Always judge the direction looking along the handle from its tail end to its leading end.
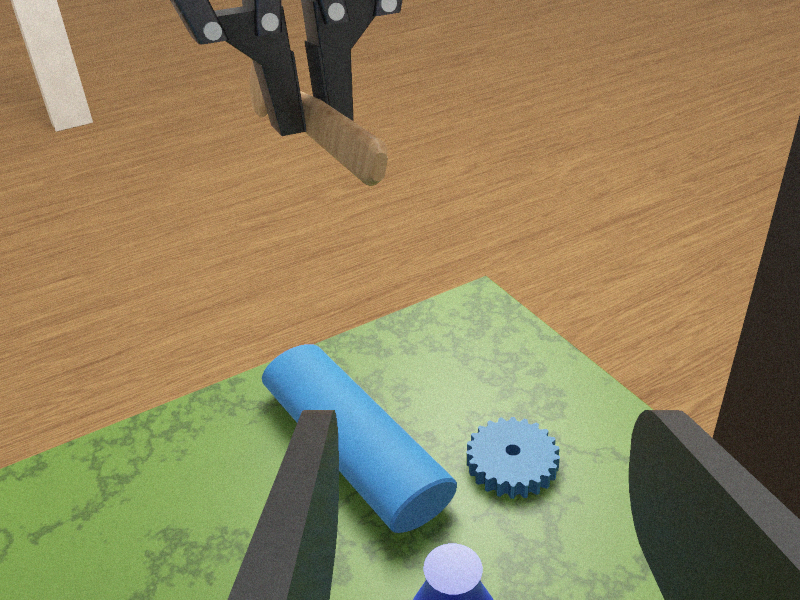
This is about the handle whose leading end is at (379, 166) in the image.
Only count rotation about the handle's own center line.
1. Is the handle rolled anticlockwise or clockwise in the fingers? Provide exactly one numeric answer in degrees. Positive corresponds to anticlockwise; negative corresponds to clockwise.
+18.5
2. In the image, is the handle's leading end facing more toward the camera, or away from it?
toward
